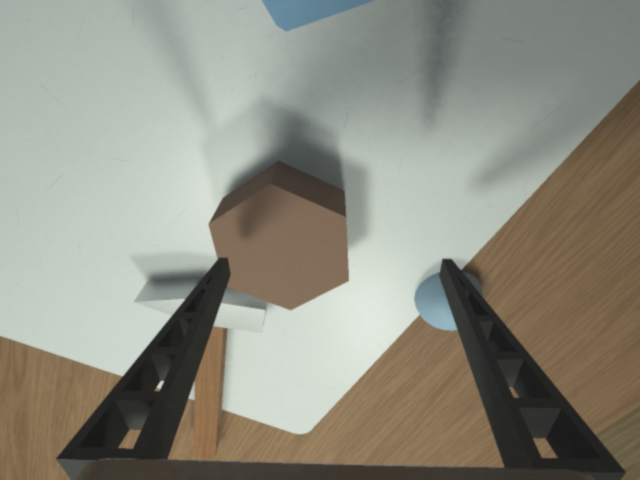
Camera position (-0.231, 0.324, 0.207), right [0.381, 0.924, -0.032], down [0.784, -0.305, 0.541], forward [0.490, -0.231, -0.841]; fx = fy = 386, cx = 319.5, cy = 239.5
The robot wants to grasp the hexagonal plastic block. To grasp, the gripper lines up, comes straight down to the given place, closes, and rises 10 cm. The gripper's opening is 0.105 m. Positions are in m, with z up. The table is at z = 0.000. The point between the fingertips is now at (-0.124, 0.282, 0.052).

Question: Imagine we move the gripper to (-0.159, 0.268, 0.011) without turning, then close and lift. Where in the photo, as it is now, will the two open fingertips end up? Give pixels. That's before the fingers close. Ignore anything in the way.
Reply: (193, 182) and (383, 181)

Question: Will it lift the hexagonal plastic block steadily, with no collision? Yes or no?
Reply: No
